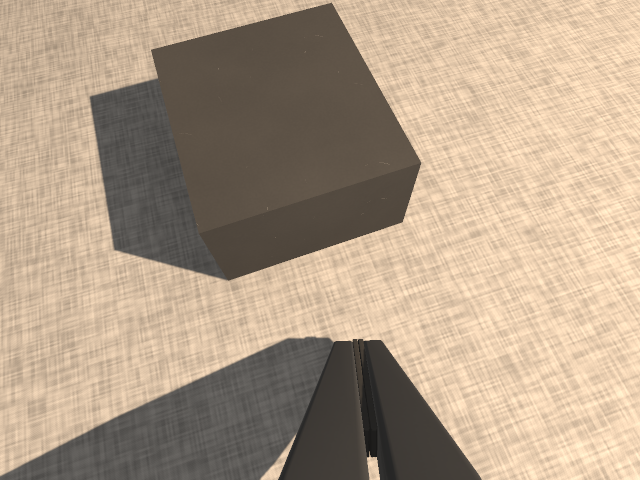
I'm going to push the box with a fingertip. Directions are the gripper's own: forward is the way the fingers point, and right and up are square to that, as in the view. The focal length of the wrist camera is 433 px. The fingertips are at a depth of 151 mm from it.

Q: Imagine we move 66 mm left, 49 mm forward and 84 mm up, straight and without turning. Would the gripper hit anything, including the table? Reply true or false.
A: true
